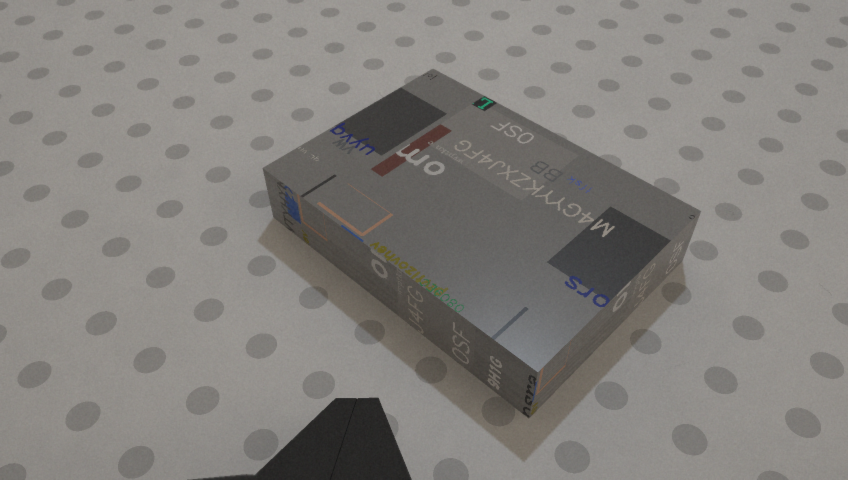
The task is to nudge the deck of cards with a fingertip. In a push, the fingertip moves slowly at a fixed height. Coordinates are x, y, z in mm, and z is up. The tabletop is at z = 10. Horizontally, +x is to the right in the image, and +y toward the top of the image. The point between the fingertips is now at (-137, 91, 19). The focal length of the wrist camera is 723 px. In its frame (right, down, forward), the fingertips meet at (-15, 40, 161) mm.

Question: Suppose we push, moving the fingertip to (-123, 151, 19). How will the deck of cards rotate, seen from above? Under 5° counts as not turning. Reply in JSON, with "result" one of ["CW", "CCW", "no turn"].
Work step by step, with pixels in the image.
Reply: The push goes from (358, 420) to (422, 227).
In the image, it goes mostly up.
The center of mass is at (472, 214).
The push's line passes left of the center of mass.
Pushing up, left of the center of mass, turns it clockwise.
Answer: {"result": "CW"}
